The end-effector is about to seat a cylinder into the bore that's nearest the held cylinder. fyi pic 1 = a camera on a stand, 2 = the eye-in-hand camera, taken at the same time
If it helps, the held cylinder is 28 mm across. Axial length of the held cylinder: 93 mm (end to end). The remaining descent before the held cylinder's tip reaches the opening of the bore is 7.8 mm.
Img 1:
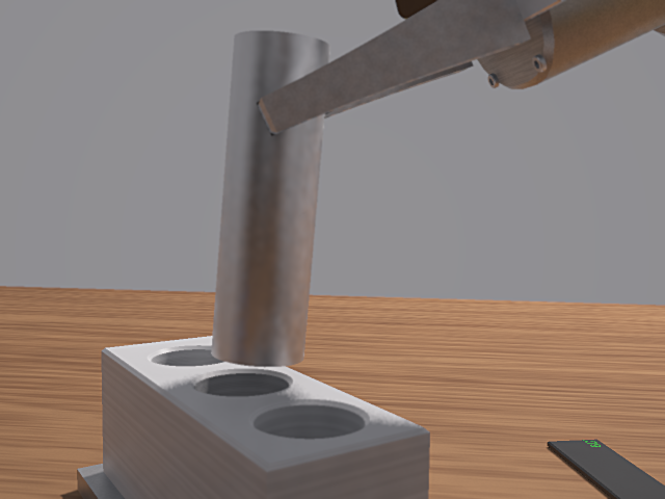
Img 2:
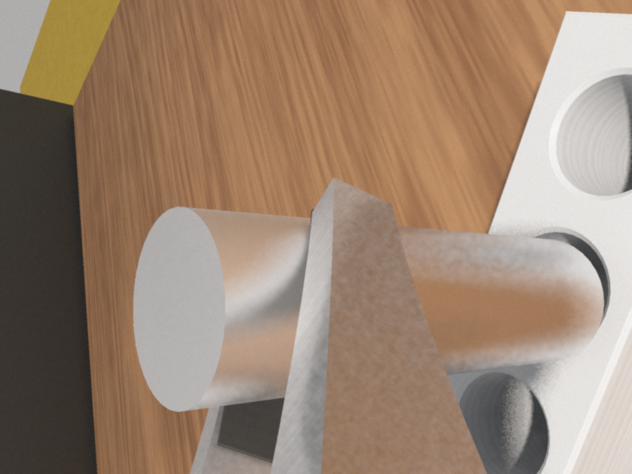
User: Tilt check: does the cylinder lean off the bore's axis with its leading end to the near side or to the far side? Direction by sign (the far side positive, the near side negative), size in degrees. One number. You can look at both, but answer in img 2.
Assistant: 3
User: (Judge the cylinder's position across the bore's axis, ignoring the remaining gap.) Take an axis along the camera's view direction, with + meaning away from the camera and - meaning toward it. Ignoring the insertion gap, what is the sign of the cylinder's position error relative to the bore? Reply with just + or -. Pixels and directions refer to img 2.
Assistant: -
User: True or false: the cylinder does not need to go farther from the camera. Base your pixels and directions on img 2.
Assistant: False
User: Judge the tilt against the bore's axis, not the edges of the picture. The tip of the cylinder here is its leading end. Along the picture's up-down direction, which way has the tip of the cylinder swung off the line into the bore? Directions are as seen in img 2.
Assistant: Upward
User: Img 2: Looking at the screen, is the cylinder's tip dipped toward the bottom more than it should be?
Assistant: No
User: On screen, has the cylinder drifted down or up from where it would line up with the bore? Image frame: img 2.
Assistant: Down
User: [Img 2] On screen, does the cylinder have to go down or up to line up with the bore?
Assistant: Up
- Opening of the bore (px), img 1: [242, 381]
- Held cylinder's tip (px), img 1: [257, 354]
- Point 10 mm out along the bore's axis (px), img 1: [242, 348]
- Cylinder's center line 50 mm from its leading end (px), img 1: [270, 189]
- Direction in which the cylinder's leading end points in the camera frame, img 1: [-0.09, 0.99, 0.08]
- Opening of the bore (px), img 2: [549, 289]
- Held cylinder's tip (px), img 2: [544, 299]
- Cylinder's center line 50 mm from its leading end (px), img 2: [391, 302]
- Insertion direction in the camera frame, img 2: [0.80, 0.10, 0.59]
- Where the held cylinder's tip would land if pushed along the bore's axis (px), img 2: [563, 301]
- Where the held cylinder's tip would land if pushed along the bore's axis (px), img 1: [257, 380]
